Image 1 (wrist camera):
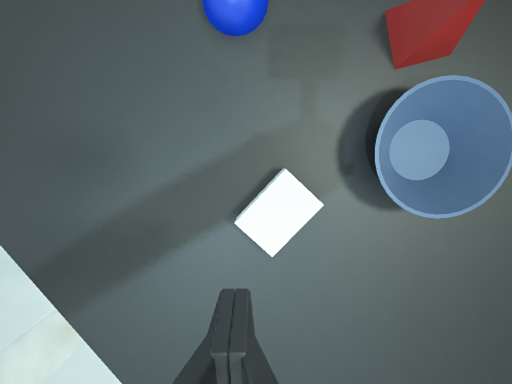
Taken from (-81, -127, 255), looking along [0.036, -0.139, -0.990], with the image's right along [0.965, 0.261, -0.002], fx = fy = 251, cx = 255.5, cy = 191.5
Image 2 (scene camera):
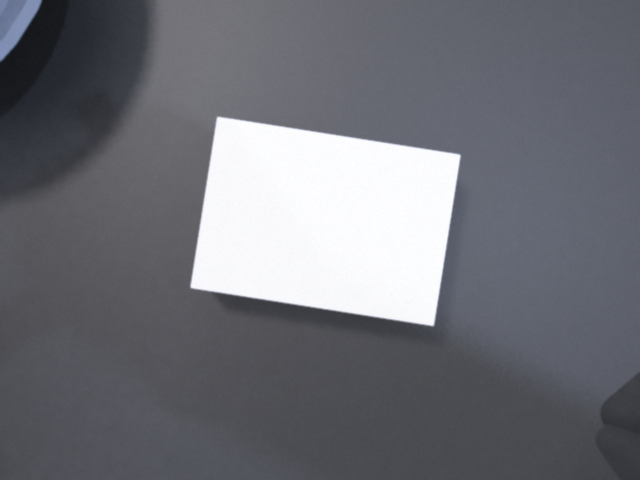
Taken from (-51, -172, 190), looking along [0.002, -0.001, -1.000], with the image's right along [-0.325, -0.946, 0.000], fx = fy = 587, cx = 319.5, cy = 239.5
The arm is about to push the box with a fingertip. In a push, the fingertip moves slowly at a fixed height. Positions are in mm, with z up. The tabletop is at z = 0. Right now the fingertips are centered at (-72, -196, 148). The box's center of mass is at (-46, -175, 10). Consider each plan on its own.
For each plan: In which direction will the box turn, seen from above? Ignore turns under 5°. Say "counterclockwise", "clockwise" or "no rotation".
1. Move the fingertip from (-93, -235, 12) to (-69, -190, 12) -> clockwise
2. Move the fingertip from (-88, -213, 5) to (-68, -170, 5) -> clockwise
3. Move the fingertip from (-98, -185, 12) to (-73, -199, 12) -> counterclockwise
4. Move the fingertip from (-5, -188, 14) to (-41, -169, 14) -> counterclockwise
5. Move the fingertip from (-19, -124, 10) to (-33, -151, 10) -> no rotation
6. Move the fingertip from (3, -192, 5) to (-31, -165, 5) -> counterclockwise
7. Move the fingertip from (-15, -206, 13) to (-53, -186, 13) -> clockwise
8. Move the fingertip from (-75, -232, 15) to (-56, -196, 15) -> no rotation
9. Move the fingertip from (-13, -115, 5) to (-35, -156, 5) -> no rotation
